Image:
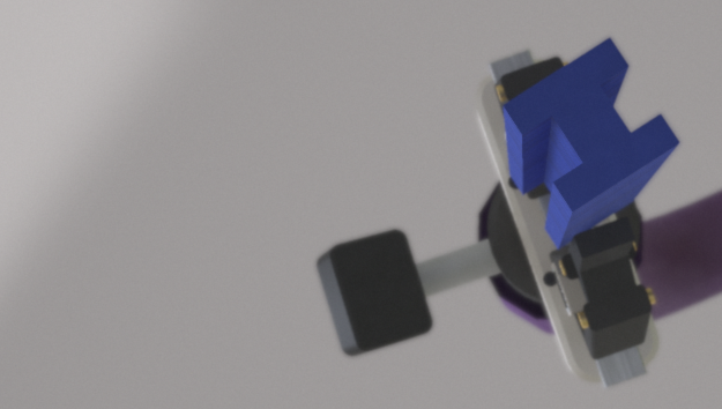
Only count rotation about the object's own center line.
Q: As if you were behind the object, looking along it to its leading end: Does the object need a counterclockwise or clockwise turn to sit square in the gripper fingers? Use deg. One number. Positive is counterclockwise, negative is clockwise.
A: +13
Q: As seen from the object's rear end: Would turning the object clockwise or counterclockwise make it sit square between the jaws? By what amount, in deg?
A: counterclockwise, 13 degrees
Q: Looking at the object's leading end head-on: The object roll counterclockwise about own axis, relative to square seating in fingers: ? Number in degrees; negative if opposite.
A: +13
